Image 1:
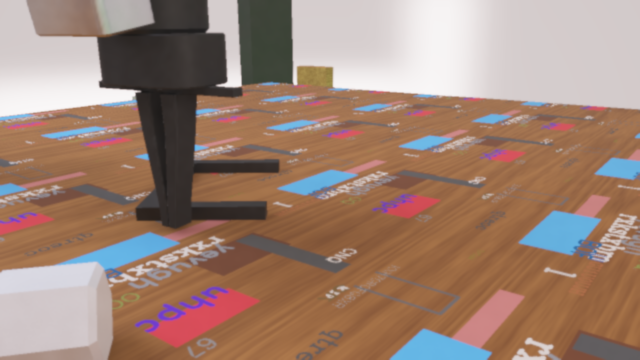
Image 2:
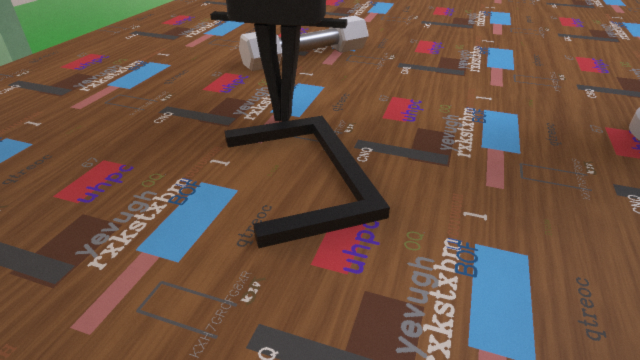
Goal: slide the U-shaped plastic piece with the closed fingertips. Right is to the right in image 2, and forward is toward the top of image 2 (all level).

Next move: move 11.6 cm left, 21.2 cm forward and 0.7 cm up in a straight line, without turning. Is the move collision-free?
Yes.
